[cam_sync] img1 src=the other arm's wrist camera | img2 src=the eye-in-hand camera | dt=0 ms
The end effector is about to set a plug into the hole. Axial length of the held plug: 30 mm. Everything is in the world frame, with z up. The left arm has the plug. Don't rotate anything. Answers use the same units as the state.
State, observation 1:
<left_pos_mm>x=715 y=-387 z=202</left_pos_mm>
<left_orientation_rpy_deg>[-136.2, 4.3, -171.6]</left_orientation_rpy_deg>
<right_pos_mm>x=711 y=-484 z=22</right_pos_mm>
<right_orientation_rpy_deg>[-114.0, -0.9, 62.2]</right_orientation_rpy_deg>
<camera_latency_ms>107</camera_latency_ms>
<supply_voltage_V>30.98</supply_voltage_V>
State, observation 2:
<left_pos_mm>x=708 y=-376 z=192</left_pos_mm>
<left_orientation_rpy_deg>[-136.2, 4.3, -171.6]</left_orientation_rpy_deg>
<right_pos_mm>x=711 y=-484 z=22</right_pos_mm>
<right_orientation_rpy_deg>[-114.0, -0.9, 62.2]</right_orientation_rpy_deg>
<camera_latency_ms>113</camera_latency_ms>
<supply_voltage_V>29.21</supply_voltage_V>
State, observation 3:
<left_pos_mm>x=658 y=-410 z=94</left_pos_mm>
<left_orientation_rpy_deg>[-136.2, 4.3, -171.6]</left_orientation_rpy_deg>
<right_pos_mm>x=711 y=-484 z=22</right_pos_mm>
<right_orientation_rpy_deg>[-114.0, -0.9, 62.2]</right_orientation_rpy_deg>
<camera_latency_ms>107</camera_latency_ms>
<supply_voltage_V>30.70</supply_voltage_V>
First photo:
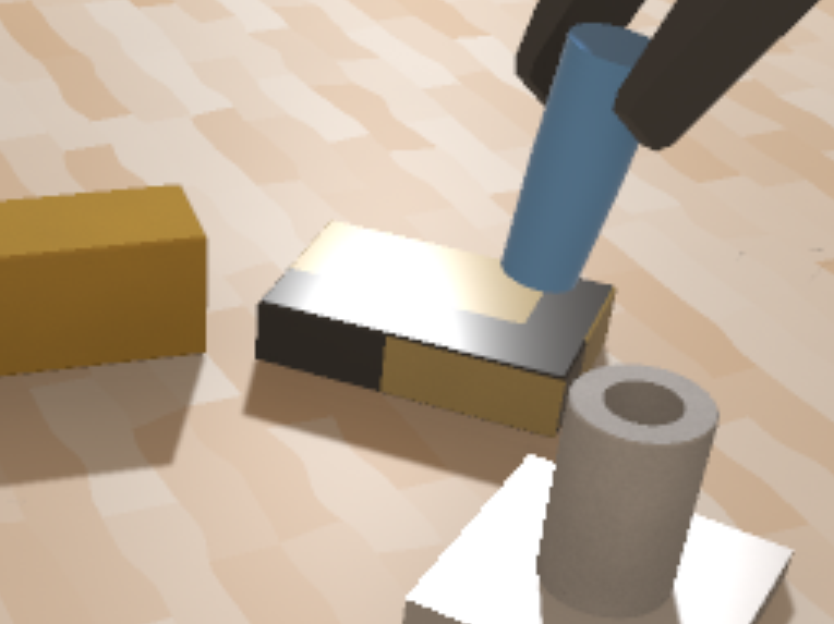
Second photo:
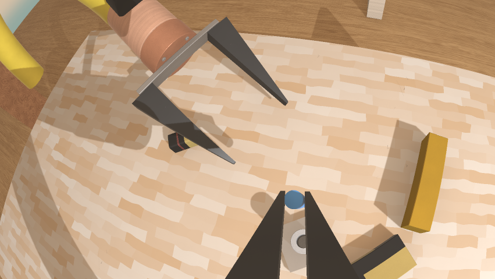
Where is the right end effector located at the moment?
x=711 y=-484 z=22

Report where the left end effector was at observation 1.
x=715 y=-387 z=202
